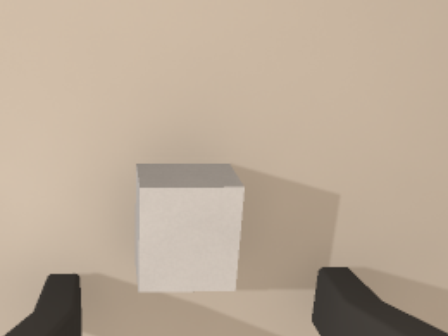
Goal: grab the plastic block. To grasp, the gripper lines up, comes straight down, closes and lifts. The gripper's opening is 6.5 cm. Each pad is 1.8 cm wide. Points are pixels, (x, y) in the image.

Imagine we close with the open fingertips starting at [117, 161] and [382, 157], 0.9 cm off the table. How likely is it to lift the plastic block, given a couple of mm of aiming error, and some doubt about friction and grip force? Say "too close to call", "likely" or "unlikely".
too close to call
